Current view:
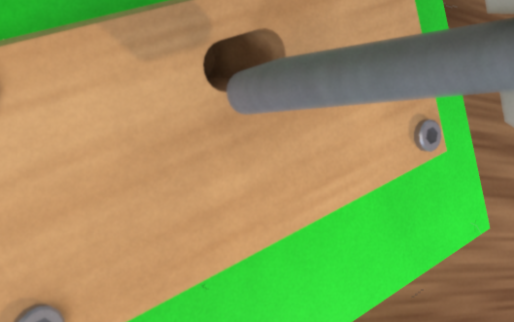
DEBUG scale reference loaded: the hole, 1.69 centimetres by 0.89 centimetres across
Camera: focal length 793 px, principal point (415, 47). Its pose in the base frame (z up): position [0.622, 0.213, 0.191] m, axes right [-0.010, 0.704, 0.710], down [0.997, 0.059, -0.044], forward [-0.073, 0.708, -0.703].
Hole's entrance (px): (246, 59)
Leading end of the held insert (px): (266, 85)
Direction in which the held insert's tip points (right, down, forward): [-0.70, 0.11, 0.71]
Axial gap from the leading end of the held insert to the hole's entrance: 10.4 mm
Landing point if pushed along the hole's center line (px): (230, 85)
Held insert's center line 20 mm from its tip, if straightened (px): (346, 83)
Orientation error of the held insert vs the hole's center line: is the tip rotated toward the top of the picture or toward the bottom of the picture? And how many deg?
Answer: 4° down
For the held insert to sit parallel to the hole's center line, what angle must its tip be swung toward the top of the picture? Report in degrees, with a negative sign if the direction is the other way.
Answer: +4
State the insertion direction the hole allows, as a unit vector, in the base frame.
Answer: [0.00, 0.00, -1.00]
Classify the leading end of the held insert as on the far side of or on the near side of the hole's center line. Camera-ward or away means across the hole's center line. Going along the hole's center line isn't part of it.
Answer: Near side
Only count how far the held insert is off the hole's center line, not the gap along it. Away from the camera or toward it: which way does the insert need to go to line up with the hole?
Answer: away
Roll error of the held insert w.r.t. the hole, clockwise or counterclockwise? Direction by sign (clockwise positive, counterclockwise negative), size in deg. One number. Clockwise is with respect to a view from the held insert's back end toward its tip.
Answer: 0
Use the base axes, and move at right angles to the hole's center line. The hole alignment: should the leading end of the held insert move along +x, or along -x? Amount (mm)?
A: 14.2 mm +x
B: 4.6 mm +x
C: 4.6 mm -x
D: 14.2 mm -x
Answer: C
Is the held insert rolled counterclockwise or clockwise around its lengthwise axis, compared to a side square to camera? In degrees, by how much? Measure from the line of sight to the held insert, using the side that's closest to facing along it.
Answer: 10° counterclockwise
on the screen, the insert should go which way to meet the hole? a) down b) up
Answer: b
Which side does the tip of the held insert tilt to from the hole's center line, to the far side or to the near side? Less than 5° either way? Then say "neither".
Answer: neither
